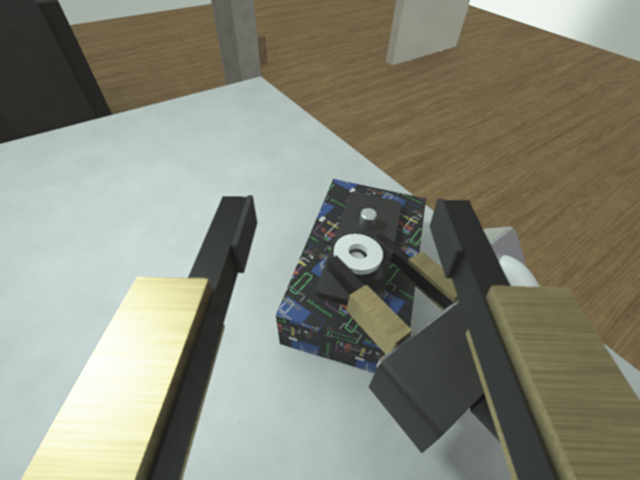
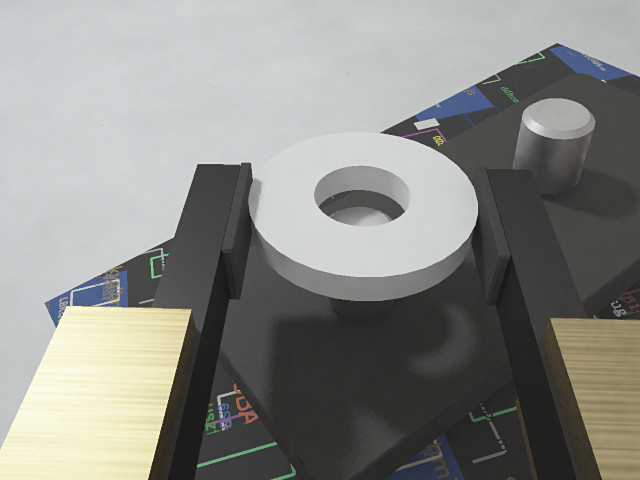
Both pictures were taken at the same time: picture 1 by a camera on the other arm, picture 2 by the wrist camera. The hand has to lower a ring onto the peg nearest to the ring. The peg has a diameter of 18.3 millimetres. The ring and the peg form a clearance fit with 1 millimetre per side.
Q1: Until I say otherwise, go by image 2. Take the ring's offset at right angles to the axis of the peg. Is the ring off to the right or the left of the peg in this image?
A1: The right

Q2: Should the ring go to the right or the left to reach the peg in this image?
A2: The left

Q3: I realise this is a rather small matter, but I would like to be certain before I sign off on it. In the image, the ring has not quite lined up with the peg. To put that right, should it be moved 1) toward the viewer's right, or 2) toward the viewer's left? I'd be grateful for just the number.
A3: 2

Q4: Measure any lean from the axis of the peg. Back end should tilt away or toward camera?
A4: toward

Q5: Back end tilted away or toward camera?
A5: away

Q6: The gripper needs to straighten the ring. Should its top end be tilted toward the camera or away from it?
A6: toward

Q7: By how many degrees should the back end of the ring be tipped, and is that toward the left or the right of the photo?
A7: 5°, toward the left.

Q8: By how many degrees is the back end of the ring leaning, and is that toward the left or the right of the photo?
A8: 5°, toward the right.

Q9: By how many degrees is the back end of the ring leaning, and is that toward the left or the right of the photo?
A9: 5°, toward the right.
